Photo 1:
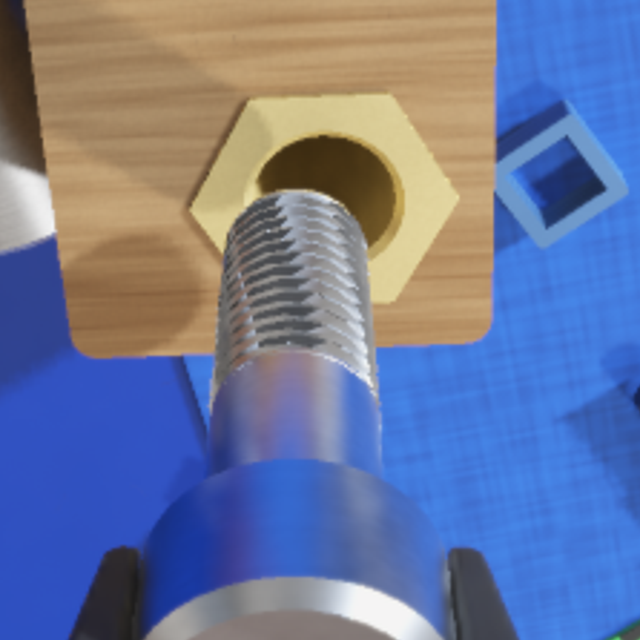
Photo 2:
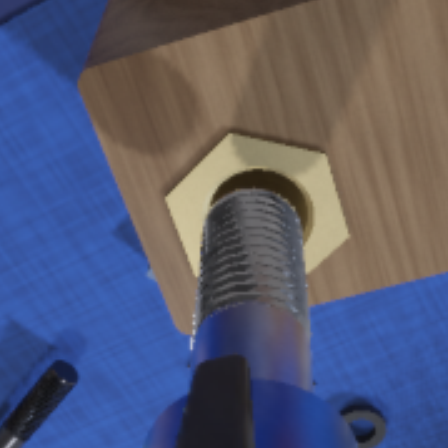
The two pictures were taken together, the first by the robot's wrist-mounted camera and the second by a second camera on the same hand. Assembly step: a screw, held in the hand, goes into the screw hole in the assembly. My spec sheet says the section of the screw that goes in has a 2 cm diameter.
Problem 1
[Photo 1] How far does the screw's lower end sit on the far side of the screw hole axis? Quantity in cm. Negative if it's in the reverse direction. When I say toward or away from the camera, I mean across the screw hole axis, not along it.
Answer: 0.0
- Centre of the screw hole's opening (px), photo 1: (324, 204)
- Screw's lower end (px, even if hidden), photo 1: (294, 249)
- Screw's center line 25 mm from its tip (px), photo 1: (294, 348)
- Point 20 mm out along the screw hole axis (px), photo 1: (326, 273)
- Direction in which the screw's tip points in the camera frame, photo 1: [0.01, -0.55, 0.84]
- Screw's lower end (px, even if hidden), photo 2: (252, 231)
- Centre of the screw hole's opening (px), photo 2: (258, 217)
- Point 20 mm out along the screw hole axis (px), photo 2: (258, 267)
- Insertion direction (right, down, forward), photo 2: [0.01, -0.55, 0.84]
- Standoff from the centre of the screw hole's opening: 1.3 cm
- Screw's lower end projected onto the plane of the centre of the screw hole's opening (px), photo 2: (252, 199)
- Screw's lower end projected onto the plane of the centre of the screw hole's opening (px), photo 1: (294, 205)
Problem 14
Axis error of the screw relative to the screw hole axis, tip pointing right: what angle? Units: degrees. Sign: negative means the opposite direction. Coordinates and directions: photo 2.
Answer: 0
